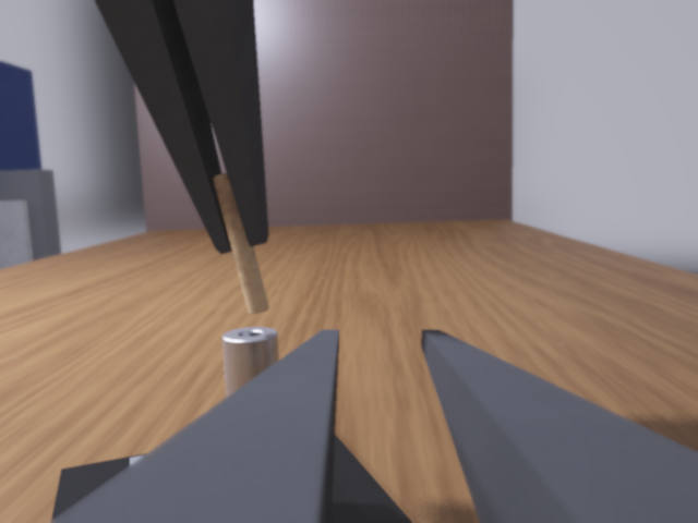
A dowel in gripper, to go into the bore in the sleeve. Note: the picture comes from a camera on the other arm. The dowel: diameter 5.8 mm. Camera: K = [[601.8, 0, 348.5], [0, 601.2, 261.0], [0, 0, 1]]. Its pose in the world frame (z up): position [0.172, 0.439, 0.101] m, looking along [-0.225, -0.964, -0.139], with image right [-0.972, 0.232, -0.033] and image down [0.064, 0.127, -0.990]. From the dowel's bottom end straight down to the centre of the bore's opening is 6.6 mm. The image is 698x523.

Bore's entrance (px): (250, 333)
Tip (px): (259, 312)
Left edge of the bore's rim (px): (238, 334)
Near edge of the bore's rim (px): (250, 336)
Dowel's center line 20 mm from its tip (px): (241, 241)
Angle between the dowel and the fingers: 0 degrees
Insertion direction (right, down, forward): [0.03, 0.99, 0.14]
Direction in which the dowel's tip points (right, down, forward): [0.24, 0.97, 0.07]
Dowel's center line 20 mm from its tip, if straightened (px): (255, 239)
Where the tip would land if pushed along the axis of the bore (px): (260, 335)
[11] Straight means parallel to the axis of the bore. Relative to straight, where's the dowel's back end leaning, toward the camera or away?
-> It's leaning away from the camera.
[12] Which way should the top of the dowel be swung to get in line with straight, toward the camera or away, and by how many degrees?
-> Toward the camera, 6°
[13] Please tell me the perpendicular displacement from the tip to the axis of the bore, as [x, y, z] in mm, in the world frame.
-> [2.7, -3.5, 0.0]
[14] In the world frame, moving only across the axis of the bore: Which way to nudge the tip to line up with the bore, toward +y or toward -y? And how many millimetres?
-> 3.5 mm -y
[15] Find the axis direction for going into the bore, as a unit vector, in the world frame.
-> [0.00, 0.00, -1.00]
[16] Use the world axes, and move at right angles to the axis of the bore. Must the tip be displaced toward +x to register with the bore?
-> Yes
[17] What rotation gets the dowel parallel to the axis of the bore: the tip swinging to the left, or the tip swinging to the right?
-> Left
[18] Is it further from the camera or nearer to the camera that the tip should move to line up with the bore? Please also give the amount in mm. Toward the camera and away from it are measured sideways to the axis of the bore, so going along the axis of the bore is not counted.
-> 3.3 mm further
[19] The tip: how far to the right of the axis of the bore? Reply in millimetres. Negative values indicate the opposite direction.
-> 2.9
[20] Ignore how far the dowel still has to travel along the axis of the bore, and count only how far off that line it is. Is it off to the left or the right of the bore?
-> right
